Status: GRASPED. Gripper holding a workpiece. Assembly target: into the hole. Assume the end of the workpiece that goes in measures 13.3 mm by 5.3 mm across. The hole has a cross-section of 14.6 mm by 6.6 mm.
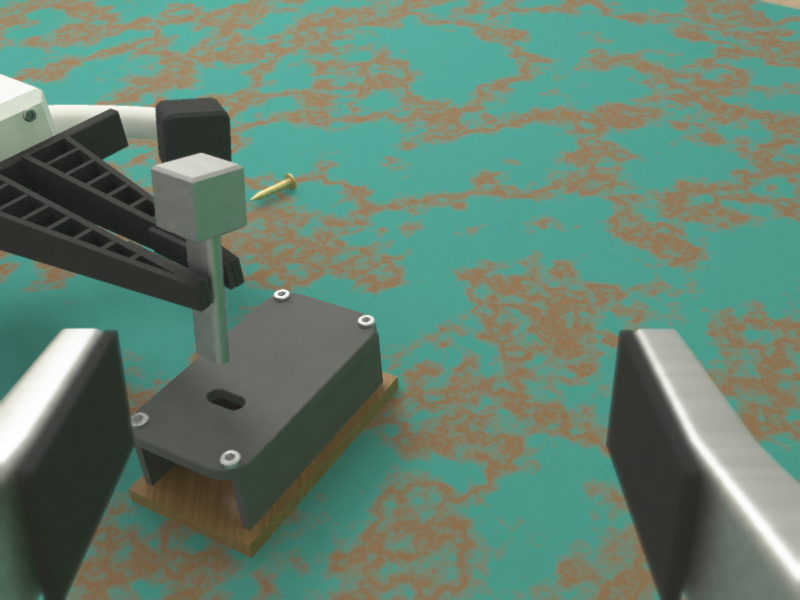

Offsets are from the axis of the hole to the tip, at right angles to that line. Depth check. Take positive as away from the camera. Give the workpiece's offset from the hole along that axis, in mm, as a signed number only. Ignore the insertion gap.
-1

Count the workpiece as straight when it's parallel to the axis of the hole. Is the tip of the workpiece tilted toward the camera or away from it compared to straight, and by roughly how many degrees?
Toward the camera, 7.5°

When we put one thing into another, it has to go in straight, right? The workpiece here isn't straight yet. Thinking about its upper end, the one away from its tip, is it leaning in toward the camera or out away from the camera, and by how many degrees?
Out away from the camera, 7.5 degrees.

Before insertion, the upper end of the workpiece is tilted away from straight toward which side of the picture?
Right

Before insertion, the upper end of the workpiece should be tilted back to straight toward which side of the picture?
Left

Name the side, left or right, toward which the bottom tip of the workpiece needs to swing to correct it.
right

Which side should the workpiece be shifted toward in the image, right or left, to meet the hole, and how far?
Right, 1 mm

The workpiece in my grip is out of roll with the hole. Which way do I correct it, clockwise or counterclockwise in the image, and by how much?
Counterclockwise, by 9.0°.

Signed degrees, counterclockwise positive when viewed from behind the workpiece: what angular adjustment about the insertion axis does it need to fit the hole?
+9.0

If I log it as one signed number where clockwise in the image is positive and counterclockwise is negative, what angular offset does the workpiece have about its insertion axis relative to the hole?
9.0°
